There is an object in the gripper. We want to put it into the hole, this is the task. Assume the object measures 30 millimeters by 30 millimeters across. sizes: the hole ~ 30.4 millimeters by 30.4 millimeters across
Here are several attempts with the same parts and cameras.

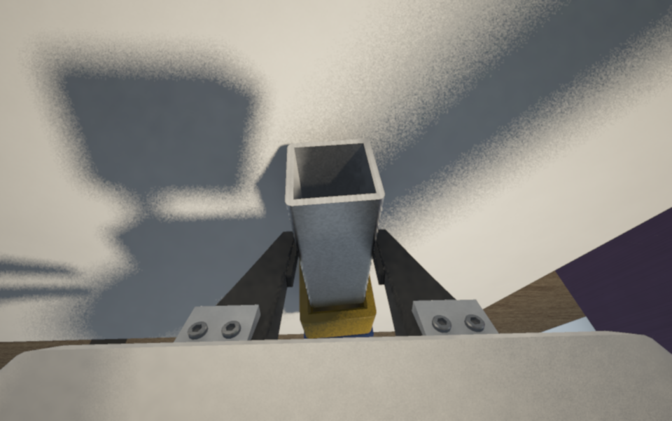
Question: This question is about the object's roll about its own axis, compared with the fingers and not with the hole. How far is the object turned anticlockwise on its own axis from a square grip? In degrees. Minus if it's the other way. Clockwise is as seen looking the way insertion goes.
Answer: +4.0
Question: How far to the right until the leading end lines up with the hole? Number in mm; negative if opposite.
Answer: 0
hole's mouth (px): [335, 283]

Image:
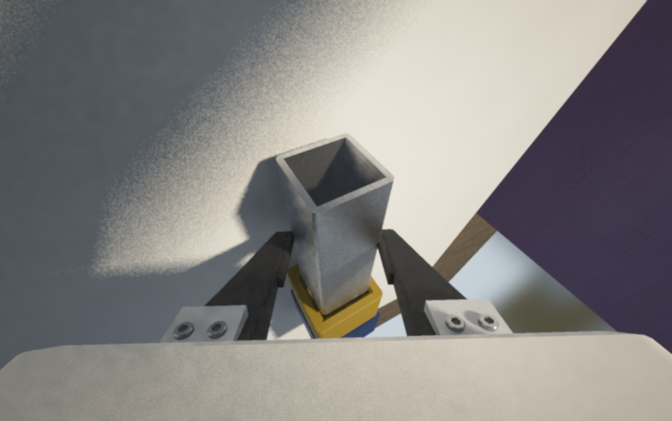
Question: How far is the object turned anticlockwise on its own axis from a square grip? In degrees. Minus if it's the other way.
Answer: +28.8
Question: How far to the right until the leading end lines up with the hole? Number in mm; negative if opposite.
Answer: 0
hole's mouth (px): [333, 281]

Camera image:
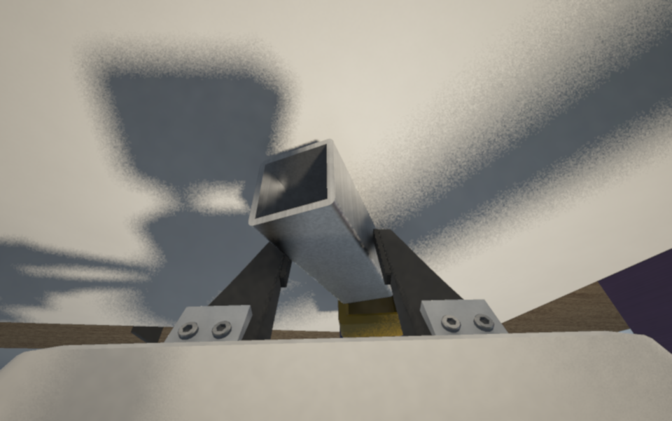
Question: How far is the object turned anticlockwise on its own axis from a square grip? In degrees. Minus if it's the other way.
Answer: +0.5
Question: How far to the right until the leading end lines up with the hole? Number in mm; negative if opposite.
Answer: +5
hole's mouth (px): [371, 288]
